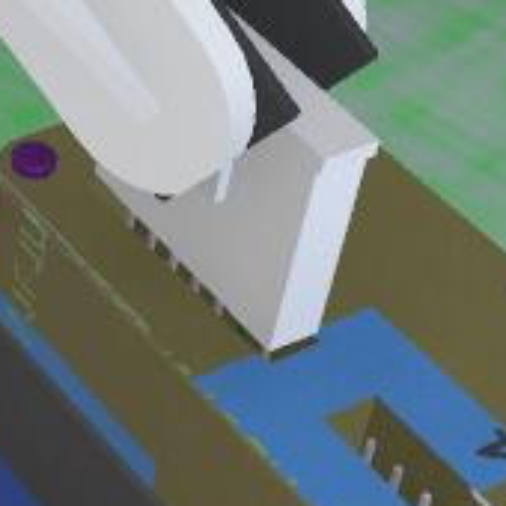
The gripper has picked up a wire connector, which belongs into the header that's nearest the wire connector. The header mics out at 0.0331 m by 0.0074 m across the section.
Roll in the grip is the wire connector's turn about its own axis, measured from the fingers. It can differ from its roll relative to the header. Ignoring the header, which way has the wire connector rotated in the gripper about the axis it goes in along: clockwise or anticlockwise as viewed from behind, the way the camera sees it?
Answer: clockwise
